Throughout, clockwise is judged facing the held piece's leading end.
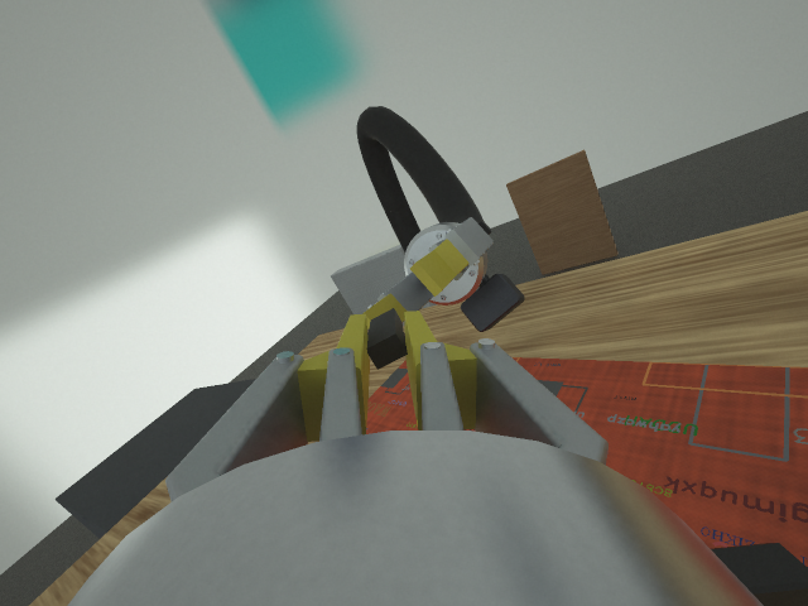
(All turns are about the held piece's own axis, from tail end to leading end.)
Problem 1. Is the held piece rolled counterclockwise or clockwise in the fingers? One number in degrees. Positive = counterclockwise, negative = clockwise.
-25
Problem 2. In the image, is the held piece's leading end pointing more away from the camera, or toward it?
away
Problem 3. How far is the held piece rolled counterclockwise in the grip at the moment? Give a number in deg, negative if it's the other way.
-25
